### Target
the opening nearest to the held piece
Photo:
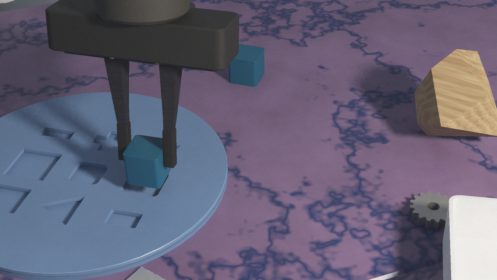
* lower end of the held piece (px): (149, 175)
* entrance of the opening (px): (145, 182)
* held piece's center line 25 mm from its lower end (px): (146, 149)
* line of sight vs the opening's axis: 52°
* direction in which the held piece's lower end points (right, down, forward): [0.02, 0.81, 0.59]
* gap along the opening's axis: 8.7 mm
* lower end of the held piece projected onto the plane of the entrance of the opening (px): (150, 184)
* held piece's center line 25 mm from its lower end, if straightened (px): (146, 149)
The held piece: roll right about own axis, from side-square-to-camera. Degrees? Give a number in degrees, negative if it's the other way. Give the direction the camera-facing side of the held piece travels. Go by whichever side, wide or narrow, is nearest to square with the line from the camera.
-25
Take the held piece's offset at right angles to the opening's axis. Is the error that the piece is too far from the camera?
No
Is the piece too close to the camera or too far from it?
Too close
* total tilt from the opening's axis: 0°
